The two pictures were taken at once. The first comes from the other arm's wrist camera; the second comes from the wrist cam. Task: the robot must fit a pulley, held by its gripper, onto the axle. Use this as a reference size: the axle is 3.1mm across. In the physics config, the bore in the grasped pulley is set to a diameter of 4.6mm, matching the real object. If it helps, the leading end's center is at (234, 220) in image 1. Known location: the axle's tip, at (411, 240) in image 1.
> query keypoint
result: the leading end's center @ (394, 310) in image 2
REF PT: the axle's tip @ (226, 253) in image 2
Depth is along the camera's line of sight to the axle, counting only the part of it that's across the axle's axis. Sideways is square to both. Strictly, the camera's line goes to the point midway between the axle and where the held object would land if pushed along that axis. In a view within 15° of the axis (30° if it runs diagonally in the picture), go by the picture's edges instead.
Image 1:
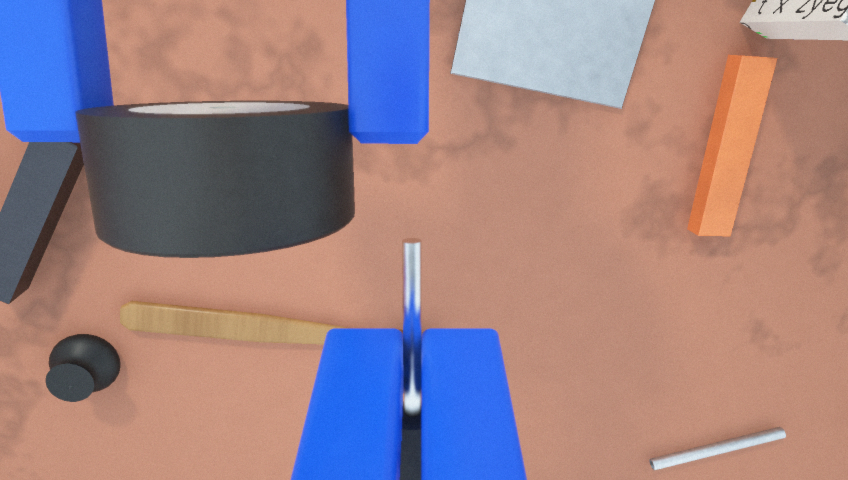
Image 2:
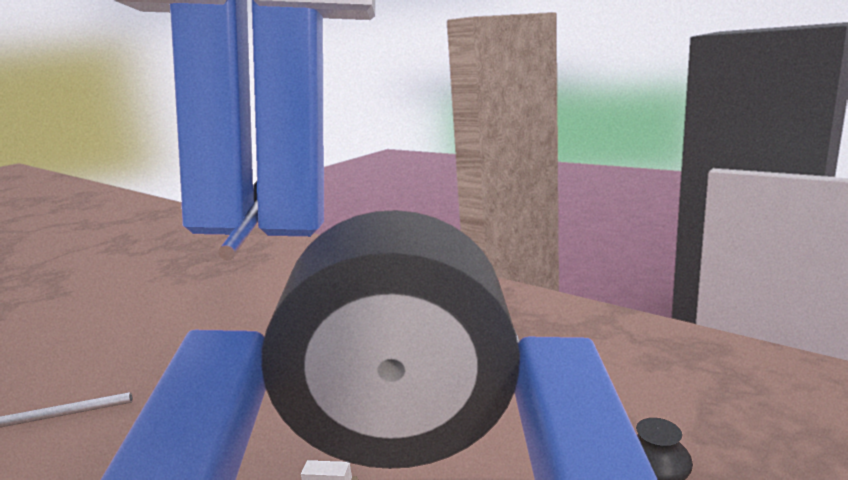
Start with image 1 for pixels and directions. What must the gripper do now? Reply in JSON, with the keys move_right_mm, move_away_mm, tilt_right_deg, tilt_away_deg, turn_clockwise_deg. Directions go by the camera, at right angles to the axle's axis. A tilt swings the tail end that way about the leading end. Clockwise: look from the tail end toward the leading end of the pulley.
{"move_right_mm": 28.5, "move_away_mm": -17.1, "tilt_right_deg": 0, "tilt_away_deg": 0, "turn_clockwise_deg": 0}
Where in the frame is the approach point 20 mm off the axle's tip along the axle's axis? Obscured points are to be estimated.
(410, 109)
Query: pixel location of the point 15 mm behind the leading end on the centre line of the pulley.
(225, 134)
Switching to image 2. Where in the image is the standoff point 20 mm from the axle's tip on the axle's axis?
(187, 307)
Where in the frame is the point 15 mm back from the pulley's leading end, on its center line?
(392, 354)
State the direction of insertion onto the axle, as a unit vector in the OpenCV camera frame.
[-0.02, -0.39, 0.92]
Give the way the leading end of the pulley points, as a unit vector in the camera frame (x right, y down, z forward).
[-0.02, -0.39, 0.92]
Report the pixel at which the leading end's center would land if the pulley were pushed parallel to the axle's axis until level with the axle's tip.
(394, 309)
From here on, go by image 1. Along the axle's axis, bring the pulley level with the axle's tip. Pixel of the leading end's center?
(234, 221)
